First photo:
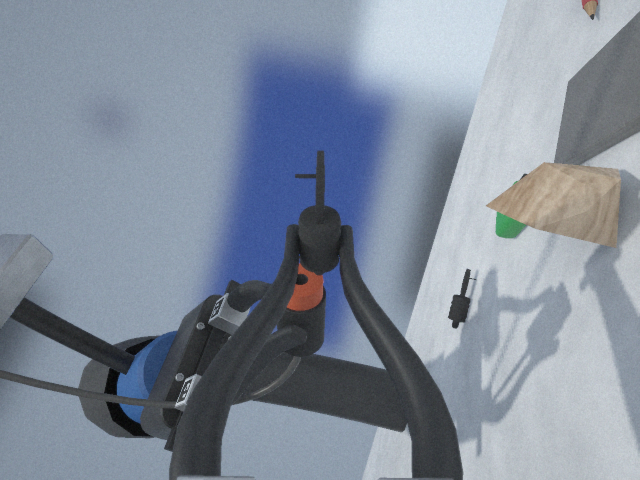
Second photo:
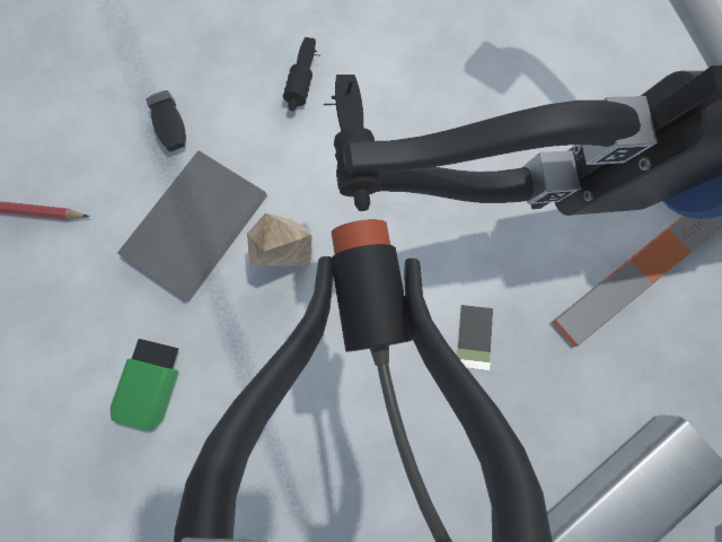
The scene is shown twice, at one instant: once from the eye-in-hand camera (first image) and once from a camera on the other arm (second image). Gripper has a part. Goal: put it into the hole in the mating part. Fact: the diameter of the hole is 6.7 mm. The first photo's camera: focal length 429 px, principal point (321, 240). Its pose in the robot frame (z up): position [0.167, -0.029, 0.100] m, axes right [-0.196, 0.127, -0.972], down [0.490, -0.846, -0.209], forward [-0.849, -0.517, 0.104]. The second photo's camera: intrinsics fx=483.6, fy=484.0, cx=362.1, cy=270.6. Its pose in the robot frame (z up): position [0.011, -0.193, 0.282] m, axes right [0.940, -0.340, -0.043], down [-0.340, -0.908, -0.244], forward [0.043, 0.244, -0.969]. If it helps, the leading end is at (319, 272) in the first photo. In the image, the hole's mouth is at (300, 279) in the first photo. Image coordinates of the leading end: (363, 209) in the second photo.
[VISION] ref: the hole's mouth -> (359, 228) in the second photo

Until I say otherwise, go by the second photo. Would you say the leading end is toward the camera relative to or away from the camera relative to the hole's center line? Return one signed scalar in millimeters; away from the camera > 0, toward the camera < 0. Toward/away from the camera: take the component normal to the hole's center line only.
8.6
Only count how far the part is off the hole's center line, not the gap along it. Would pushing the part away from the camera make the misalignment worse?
Yes
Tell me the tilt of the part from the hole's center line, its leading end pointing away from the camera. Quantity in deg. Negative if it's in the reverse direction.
0.1
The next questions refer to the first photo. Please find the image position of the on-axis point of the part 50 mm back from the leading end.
(320, 167)
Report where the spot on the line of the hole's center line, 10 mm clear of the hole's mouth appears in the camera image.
(300, 262)
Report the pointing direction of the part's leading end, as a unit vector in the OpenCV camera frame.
[-0.01, 0.73, 0.68]
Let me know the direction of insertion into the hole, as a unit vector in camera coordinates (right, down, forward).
[-0.02, 0.76, 0.66]
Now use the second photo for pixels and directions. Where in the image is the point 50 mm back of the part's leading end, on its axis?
(346, 85)
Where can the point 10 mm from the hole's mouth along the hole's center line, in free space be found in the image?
(354, 201)
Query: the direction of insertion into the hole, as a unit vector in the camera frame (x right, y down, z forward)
[0.17, 0.97, -0.18]
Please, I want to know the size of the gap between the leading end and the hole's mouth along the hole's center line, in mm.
9.1 mm
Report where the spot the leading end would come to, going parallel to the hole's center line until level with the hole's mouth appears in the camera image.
(367, 233)
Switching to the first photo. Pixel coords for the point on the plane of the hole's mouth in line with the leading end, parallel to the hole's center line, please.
(318, 287)
